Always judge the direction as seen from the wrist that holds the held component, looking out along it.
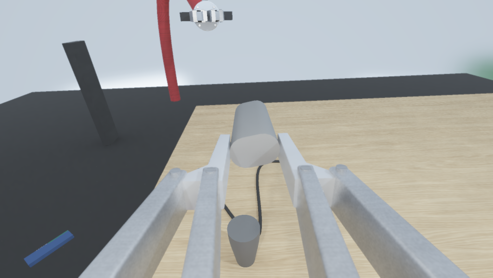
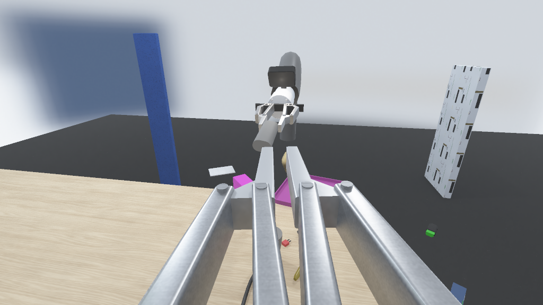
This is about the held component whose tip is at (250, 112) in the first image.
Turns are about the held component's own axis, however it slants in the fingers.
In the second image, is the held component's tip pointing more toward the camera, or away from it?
toward

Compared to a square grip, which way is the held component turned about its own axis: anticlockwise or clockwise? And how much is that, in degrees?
anticlockwise, 11.2 degrees
